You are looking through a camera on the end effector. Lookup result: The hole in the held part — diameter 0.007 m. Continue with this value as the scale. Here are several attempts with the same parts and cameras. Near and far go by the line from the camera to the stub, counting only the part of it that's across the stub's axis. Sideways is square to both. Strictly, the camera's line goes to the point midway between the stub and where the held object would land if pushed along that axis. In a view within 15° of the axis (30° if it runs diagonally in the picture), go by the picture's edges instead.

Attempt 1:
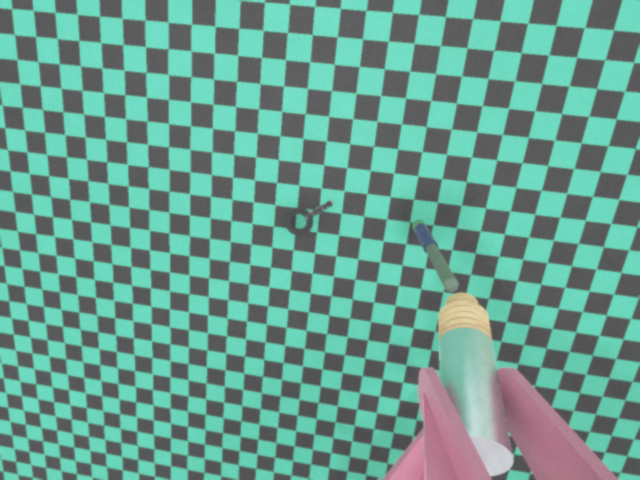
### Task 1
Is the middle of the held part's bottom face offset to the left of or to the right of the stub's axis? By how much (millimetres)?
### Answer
0.0 mm
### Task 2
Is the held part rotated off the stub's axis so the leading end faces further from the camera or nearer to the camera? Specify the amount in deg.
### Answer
nearer, 10°
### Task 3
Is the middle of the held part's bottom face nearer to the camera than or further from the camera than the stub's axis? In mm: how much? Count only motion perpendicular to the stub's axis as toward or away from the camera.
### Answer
further, 0.1 mm
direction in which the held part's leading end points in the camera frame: [0.24, -0.52, 0.82]
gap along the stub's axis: 18.3 mm

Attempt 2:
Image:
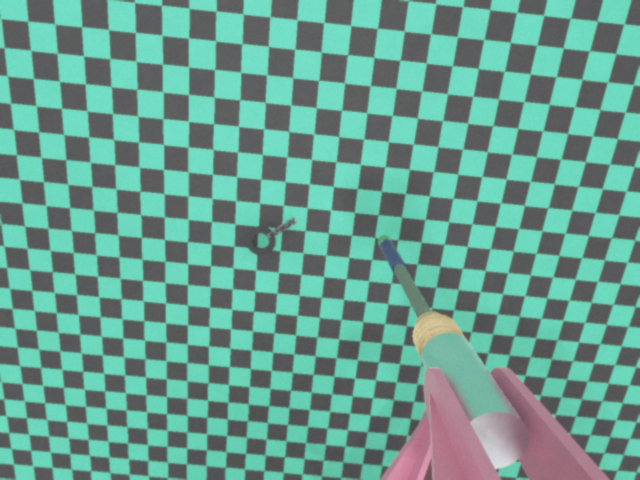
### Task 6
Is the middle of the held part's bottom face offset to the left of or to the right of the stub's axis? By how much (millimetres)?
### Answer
0.0 mm
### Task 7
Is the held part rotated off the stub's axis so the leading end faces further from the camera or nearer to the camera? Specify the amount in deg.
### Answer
0°
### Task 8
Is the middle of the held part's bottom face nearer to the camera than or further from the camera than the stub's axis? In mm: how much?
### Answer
0.0 mm
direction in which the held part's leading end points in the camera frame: [0.01, -0.27, 0.96]
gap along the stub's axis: 8.3 mm

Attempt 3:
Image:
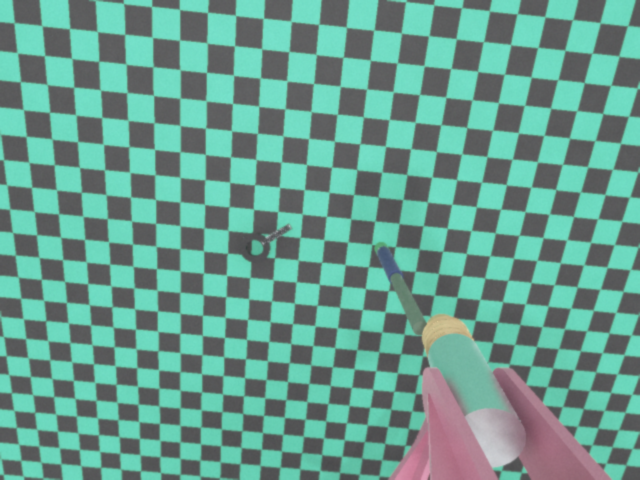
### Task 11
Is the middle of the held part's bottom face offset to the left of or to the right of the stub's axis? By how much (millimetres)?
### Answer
right, 7.4 mm
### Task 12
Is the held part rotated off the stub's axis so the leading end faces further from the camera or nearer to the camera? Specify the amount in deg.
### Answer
further, 4°
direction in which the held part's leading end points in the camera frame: [0.11, -0.24, 0.97]
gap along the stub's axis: 0.7 mm

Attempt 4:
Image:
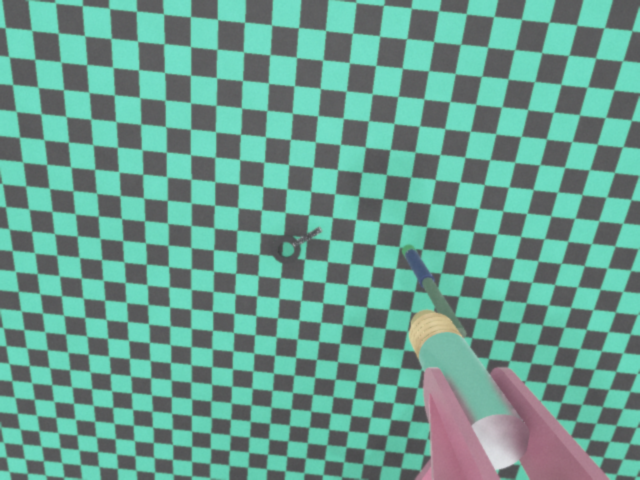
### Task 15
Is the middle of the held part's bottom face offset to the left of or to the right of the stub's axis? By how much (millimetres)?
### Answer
left, 9.7 mm
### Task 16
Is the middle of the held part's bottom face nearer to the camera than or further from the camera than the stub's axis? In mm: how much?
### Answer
nearer, 17.5 mm
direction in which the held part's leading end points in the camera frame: [-0.03, -0.29, 0.96]
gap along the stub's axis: 7.8 mm

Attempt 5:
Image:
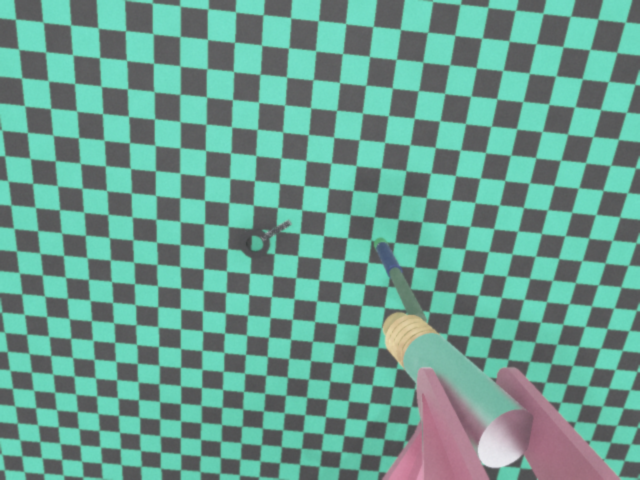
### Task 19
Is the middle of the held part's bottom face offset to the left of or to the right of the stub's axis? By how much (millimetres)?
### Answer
left, 9.2 mm
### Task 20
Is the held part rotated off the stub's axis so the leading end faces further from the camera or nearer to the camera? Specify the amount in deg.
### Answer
nearer, 8°
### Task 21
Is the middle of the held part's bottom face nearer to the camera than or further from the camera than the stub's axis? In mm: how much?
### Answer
nearer, 4.8 mm
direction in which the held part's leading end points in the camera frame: [-0.28, -0.27, 0.92]
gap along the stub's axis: 4.2 mm

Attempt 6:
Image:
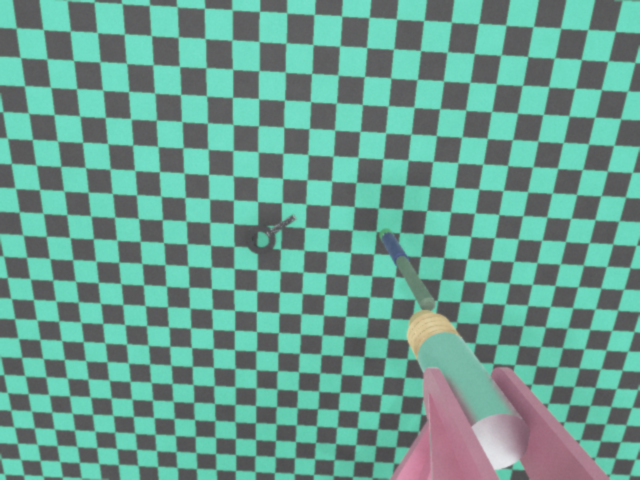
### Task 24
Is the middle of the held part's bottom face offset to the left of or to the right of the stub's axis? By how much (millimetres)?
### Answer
left, 5.2 mm
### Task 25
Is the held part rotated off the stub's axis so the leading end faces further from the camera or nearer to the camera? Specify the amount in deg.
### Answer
nearer, 3°
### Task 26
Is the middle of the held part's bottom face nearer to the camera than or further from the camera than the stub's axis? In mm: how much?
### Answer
further, 2.8 mm
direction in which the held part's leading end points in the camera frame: [-0.05, -0.29, 0.96]
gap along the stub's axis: 5.0 mm

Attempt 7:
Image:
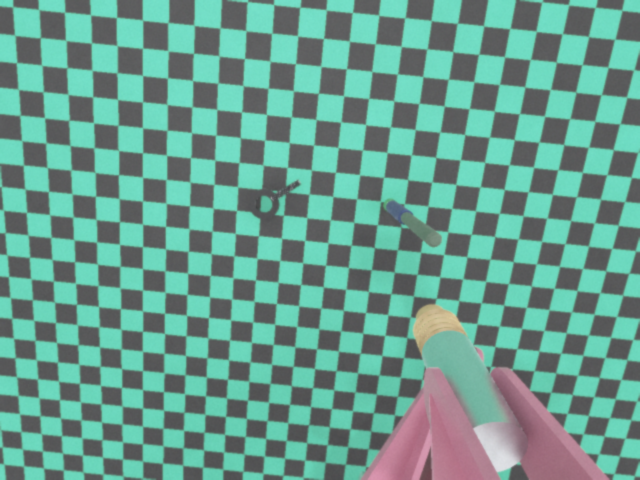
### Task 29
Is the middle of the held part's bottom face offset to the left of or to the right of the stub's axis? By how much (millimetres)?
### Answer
left, 1.8 mm
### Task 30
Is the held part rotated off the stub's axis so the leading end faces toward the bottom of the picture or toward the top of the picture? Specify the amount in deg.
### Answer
up, 9°
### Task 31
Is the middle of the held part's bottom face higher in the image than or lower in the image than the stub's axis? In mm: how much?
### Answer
lower, 29.7 mm
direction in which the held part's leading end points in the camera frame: [0.01, -0.36, 0.93]
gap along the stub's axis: 7.4 mm
